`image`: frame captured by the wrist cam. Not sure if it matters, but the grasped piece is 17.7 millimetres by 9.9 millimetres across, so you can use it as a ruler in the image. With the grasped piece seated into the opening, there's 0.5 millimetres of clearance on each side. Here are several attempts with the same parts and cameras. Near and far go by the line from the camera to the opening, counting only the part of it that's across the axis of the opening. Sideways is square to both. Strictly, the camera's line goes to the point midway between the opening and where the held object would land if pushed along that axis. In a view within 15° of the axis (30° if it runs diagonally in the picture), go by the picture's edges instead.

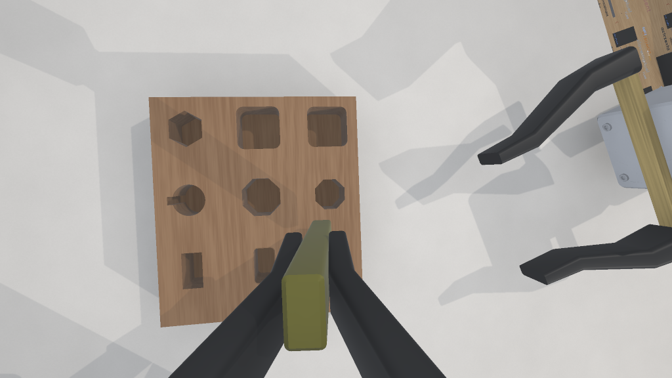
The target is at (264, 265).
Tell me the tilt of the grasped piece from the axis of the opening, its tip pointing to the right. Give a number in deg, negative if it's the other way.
8
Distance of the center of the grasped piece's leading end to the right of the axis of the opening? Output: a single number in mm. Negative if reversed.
30.2
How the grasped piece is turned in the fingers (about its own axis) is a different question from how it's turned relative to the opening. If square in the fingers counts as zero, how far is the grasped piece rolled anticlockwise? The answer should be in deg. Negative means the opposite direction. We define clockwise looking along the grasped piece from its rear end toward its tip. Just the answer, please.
0
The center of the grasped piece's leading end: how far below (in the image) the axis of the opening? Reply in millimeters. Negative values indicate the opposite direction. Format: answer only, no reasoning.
-16.6
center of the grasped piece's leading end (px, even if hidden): (322, 236)
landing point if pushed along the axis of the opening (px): (320, 233)
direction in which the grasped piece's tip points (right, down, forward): [0.00, -0.04, 1.00]

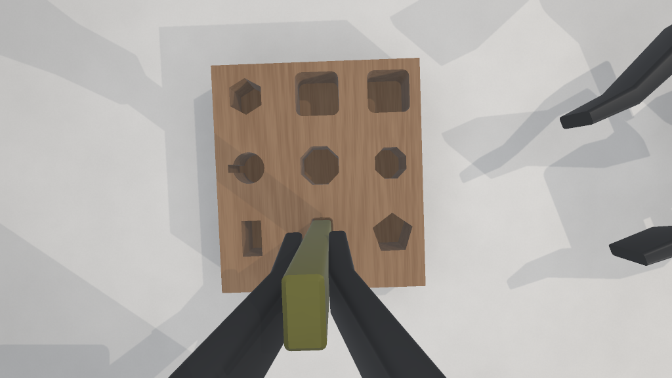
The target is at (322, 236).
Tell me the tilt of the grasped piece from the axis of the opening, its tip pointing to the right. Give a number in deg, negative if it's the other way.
0
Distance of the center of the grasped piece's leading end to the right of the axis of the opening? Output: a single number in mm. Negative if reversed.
0.0
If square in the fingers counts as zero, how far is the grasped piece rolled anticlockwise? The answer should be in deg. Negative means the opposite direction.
0
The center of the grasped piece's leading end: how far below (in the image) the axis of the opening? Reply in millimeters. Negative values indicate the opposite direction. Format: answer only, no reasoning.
0.0
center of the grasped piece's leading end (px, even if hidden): (322, 236)
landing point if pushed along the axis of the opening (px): (322, 236)
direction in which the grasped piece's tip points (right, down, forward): [0.00, -0.04, 1.00]

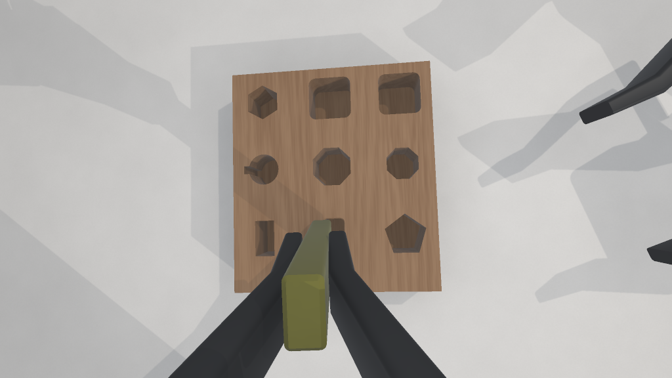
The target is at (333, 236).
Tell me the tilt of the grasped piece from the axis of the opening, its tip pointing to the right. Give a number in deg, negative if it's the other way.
-6
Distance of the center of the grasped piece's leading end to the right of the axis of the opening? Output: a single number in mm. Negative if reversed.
-5.9
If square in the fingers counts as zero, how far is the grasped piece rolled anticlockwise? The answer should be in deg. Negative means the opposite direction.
0
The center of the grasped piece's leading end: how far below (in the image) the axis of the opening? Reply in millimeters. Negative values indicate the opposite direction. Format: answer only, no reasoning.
-0.1
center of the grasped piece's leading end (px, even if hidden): (322, 236)
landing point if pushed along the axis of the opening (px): (322, 236)
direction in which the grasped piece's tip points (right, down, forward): [0.00, -0.04, 1.00]

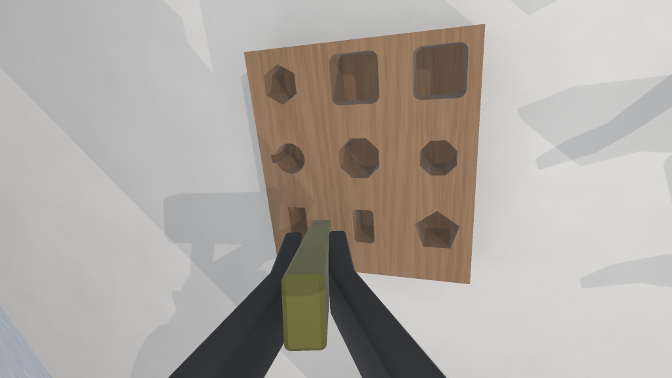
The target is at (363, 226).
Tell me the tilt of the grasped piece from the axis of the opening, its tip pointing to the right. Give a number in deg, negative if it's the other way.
-6
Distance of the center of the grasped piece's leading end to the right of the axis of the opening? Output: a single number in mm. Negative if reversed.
-15.4
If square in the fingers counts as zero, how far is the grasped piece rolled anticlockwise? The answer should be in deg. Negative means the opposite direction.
0
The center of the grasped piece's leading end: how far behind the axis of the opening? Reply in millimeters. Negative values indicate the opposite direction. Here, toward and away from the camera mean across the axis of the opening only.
12.3
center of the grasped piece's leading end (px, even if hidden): (322, 236)
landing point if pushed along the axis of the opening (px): (328, 228)
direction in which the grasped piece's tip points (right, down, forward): [0.00, -0.04, 1.00]

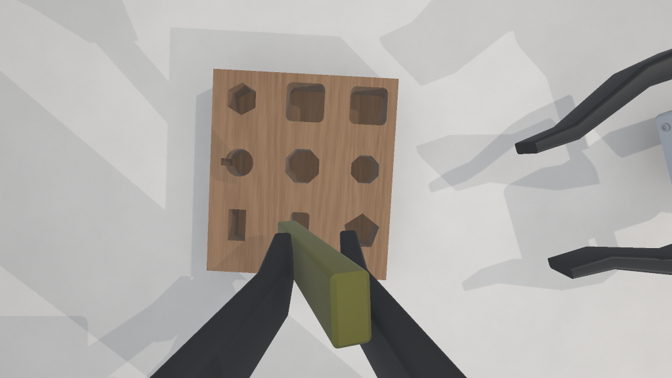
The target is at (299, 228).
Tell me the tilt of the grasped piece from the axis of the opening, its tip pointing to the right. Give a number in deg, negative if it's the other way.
-17
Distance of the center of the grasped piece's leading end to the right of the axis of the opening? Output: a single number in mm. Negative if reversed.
-2.9
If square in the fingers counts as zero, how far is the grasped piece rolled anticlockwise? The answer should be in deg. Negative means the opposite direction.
0
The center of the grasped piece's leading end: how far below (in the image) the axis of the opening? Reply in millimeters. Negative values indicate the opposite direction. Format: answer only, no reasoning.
0.2
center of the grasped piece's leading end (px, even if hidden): (287, 237)
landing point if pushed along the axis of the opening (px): (294, 228)
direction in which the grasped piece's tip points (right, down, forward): [-0.29, -0.03, 0.96]

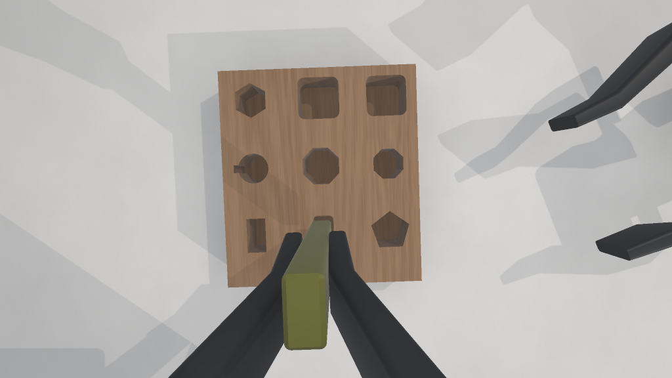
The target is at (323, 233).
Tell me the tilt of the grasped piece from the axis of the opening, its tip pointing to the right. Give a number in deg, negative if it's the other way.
0
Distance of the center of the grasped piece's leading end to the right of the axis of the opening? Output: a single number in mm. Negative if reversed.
-0.3
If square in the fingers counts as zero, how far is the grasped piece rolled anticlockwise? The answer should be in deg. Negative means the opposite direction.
0
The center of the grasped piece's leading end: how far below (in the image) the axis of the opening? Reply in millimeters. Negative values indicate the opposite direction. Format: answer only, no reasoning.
0.2
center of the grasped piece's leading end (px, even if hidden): (322, 237)
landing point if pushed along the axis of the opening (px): (322, 233)
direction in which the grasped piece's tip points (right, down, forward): [0.00, -0.03, 1.00]

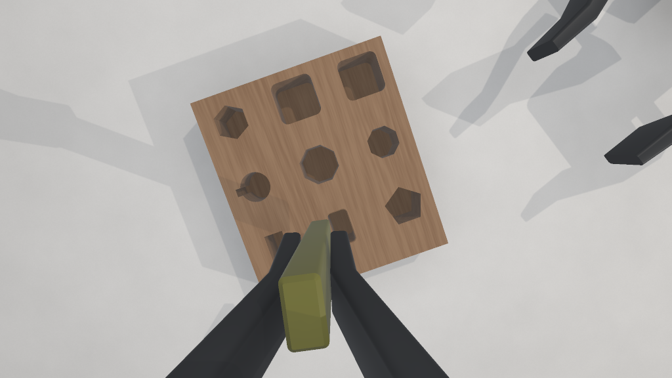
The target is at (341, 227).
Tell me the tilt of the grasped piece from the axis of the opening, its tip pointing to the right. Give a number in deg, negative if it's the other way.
1
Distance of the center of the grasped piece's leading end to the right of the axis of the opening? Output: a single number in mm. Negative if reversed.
-10.5
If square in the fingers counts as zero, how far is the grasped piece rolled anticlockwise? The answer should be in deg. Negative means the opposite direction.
6
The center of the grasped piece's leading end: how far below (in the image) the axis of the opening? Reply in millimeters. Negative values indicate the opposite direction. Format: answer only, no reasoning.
2.2
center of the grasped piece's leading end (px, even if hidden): (322, 236)
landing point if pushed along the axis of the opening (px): (322, 231)
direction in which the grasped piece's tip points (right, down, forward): [0.00, -0.04, 1.00]

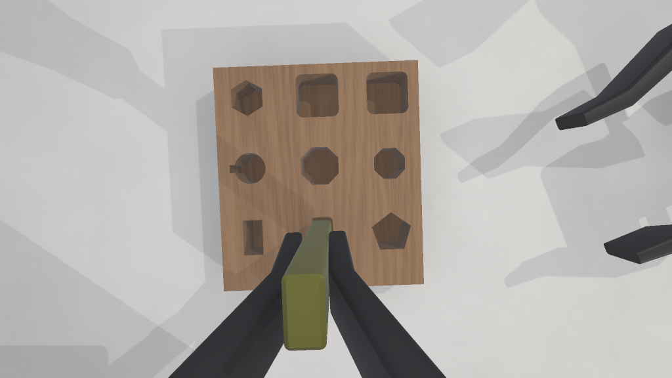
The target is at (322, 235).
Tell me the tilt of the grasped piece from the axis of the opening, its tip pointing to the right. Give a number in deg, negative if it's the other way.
0
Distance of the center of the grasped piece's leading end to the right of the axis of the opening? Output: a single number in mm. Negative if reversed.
0.1
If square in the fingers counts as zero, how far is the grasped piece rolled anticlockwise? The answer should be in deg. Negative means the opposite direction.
0
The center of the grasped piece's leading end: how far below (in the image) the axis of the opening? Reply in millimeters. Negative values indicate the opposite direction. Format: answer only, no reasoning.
0.0
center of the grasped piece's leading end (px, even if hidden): (322, 237)
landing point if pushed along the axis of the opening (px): (322, 235)
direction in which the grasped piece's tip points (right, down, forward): [0.00, -0.04, 1.00]
